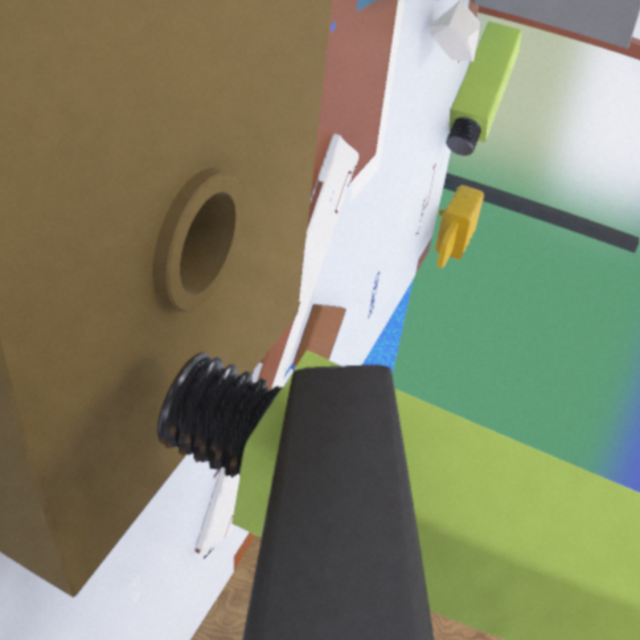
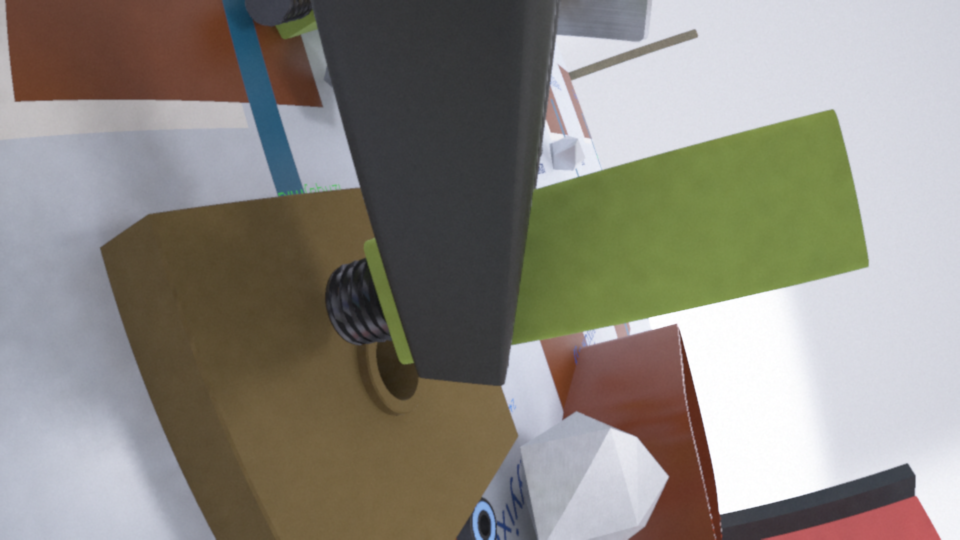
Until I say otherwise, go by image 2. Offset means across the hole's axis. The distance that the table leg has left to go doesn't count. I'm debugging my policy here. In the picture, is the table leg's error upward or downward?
Upward
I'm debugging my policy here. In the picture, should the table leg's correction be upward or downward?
Downward
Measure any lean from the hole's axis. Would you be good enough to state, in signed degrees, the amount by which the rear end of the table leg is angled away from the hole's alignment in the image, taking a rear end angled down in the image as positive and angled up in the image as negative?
+3°
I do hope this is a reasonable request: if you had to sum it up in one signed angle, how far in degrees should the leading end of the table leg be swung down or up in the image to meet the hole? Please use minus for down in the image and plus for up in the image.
-3°
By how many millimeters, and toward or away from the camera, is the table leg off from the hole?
19 mm toward the camera.
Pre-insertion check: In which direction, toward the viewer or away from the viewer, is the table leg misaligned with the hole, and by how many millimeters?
Toward the viewer, 19 mm
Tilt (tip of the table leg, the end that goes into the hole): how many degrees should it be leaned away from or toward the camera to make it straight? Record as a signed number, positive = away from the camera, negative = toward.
-5°
